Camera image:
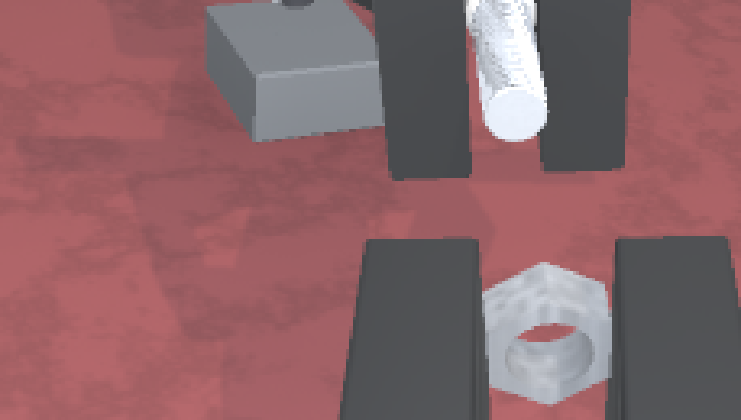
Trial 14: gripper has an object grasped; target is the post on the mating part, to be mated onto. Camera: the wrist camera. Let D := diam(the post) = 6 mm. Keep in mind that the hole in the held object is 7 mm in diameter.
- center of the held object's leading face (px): (543, 311)
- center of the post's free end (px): (515, 115)
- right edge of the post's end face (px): (547, 110)
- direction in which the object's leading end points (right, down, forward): [-0.09, -0.73, 0.68]
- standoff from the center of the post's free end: 24.4 mm
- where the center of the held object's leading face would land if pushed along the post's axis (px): (517, 138)
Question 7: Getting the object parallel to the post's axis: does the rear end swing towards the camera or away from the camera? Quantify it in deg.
towards, 3 deg
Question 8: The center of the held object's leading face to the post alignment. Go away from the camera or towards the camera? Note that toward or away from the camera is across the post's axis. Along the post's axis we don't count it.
towards
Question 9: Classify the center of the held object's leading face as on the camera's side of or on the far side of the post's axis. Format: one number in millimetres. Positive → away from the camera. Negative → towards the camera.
2.5
